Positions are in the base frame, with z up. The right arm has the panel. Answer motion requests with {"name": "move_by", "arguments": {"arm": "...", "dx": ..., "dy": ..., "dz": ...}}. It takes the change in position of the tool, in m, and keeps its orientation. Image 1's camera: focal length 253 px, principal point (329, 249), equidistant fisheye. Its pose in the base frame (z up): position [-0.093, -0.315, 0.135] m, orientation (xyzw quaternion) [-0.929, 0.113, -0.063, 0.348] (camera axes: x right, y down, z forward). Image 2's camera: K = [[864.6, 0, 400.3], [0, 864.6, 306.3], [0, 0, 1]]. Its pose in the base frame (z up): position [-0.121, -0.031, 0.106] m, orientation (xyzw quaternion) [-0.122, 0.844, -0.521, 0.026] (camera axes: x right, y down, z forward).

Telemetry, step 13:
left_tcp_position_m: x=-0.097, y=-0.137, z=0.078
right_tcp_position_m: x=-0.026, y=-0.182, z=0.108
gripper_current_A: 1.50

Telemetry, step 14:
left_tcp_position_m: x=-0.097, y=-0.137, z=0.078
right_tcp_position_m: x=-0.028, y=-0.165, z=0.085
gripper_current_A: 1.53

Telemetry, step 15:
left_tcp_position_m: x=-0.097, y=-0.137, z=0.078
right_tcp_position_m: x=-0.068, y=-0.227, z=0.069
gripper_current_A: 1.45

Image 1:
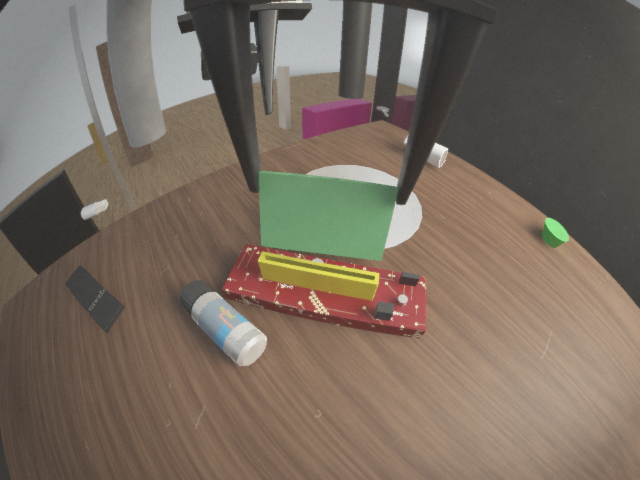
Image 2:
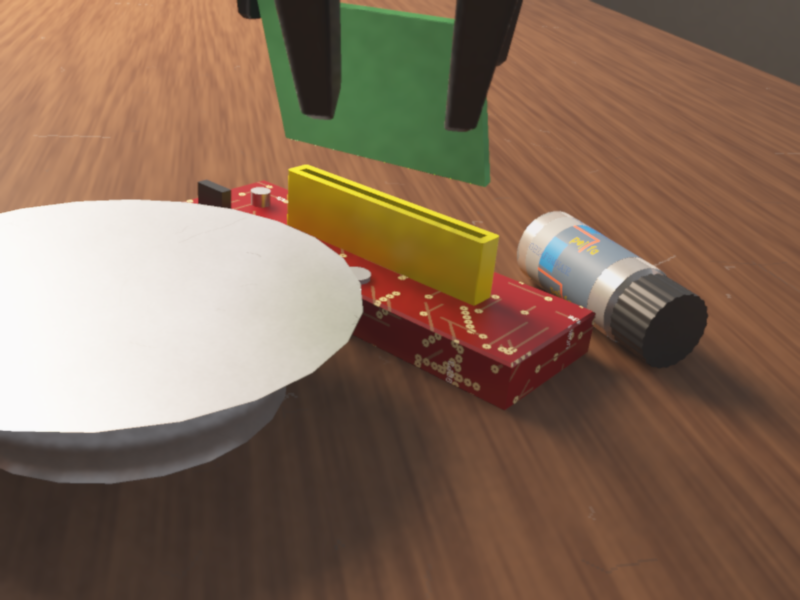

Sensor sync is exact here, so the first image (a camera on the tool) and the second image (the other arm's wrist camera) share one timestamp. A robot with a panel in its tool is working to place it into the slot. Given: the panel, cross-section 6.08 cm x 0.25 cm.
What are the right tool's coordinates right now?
x=-0.068, y=-0.227, z=0.069

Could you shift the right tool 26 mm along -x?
{"name": "move_by", "arguments": {"arm": "right", "dx": -0.026, "dy": 0.000, "dz": 0.000}}

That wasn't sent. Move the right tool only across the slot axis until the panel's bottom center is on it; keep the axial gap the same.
{"name": "move_by", "arguments": {"arm": "right", "dx": -0.002, "dy": -0.001, "dz": 0.000}}
